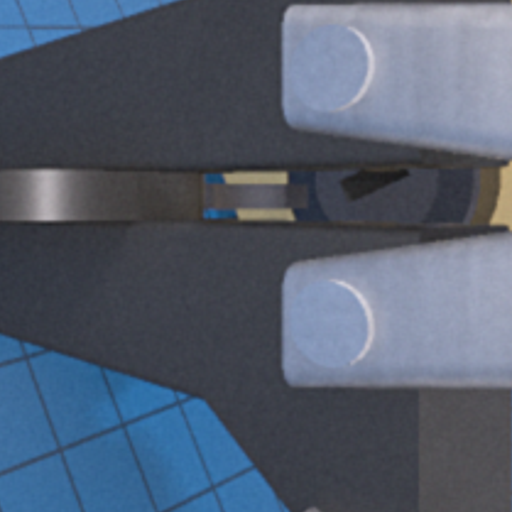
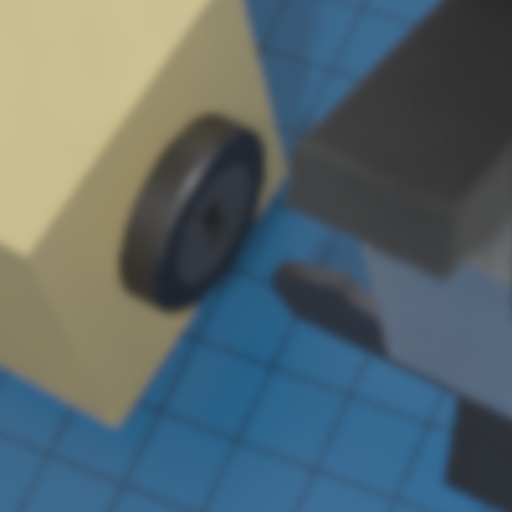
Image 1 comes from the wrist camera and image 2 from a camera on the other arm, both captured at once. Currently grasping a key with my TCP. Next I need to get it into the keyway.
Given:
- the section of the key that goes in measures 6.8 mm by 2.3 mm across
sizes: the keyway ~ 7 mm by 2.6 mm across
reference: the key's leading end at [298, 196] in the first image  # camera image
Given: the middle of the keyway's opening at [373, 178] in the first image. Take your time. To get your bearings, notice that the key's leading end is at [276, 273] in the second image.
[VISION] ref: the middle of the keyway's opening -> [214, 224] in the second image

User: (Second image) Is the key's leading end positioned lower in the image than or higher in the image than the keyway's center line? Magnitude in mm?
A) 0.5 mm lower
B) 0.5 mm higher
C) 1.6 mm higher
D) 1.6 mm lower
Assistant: D

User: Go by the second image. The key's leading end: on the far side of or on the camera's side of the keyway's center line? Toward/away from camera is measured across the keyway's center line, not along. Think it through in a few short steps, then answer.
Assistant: The second image: leading end at [276, 273], keyway at [214, 224]
The first image: leading end at [298, 196], keyway at [373, 178]
Let g be the gap along the axis, d the offset away from the second image's camera, and s the offset downward in the second image
s ≈ 1.6 mm
In the second image it looks 7.6 mm out along the axis: 0.93 g + 0.37 d = 7.6
In the first image it looks 2.0 mm across the axis (down is positive): 0.71 d - 0.7 s = 2.0
Solving: g = 6.4 mm, d = 4.4 mm
So: far side

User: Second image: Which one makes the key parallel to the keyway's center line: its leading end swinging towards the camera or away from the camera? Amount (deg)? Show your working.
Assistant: If it were straight, the key would be seen about 71° from end-on
It's seen about 71° from end-on
Its rear end leans 71 - 71 = 0°
So: 0 degrees

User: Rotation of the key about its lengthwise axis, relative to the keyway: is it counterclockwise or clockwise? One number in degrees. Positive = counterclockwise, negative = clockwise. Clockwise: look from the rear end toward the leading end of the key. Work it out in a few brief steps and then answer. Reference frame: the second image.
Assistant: Across its leading end, its midline runs from [270, 279] to [282, 266]
Matched to the keyway, that would run from [270, 282] to [282, 263]
So it's rolled about 23° clockwise
So: -23

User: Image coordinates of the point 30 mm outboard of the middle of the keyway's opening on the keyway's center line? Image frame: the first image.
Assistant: [177, 173]

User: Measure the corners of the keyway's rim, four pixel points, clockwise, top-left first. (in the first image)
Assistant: [339, 180], [400, 151], [410, 175], [348, 203]

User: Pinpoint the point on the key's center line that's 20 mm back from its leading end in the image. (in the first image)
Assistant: [164, 196]

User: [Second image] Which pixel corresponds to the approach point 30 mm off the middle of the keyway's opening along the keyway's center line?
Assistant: [484, 355]

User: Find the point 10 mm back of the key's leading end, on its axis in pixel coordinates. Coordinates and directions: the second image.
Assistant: [364, 315]

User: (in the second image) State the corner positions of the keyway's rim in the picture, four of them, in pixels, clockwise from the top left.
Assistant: [215, 197], [226, 230], [213, 250], [201, 217]

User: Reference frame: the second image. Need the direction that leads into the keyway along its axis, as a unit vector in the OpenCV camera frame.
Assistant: [-0.87, -0.38, 0.32]

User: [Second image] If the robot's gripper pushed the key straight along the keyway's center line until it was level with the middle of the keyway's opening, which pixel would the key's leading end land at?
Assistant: [221, 245]

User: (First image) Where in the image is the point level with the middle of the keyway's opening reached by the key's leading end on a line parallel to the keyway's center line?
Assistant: [334, 196]
